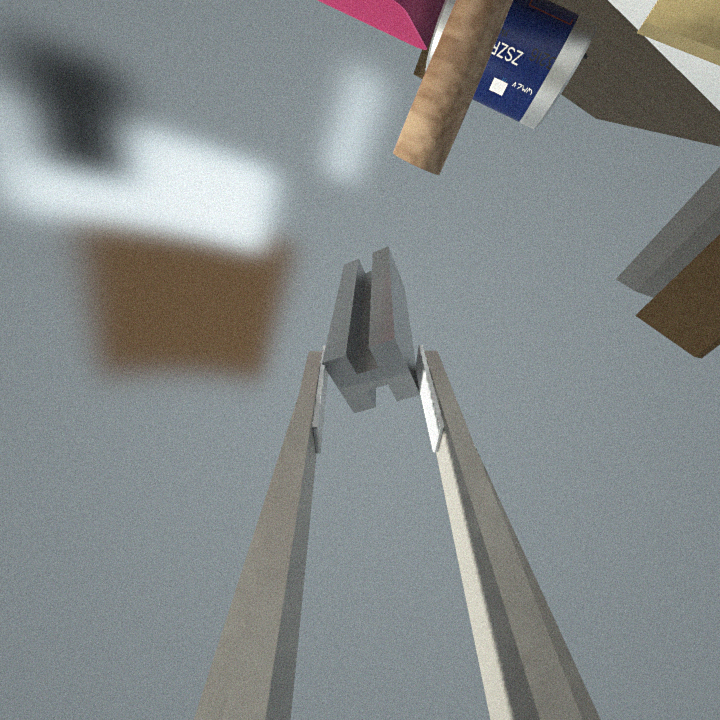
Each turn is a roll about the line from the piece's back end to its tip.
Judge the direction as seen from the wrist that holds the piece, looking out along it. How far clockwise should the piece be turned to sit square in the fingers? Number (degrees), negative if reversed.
24
